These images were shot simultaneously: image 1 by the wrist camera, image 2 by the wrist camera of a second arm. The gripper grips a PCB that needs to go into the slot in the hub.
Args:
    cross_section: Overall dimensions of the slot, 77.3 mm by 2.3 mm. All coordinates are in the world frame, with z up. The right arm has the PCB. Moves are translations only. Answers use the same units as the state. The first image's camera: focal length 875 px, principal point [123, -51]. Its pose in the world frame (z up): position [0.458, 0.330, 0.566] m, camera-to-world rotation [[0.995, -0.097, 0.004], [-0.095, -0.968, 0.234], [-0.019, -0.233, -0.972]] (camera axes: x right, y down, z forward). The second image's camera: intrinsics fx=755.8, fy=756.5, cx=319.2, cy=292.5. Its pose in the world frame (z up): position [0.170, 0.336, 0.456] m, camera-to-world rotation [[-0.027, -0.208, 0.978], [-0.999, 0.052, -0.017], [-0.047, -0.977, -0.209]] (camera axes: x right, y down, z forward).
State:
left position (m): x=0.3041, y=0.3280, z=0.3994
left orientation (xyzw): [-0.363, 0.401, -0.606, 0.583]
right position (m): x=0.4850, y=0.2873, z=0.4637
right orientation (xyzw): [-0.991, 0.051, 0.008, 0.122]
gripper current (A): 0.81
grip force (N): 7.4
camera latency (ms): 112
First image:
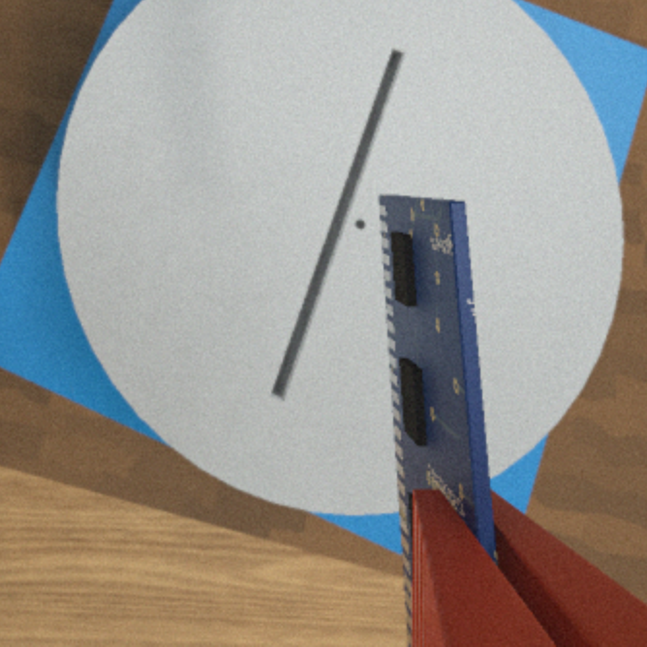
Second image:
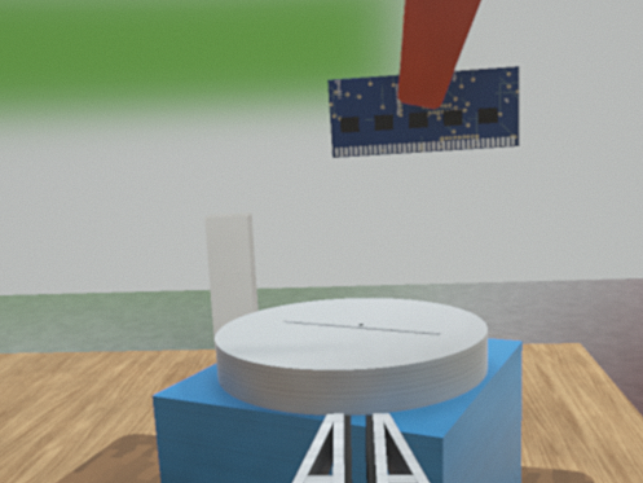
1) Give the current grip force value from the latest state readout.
7.4 N
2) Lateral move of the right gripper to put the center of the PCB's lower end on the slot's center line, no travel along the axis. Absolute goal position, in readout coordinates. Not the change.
x=0.4986, y=0.3171, z=0.4637
